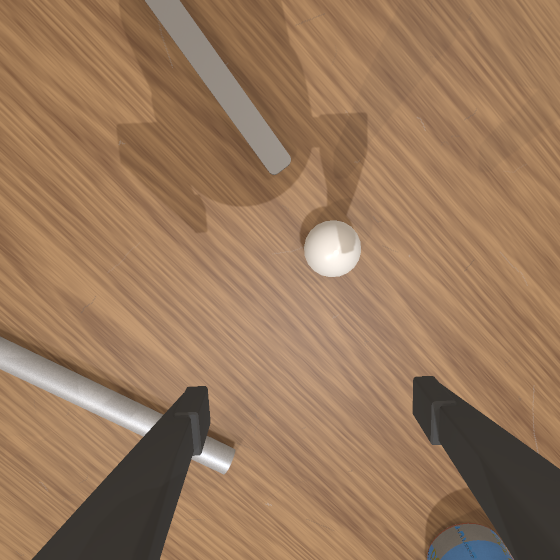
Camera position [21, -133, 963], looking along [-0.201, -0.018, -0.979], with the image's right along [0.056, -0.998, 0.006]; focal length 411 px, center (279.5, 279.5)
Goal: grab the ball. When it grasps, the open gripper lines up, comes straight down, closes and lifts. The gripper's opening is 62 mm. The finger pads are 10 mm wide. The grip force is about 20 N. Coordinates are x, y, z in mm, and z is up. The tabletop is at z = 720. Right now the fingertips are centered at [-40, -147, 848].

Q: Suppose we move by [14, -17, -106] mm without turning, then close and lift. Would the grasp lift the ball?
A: No.

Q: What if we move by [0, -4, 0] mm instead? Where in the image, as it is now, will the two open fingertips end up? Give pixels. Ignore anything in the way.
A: [221, 405] and [423, 396]

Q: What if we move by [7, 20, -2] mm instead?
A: [146, 379] and [349, 370]

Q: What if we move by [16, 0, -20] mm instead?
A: [219, 332] and [399, 324]

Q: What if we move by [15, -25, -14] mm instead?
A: [292, 346] and [478, 337]
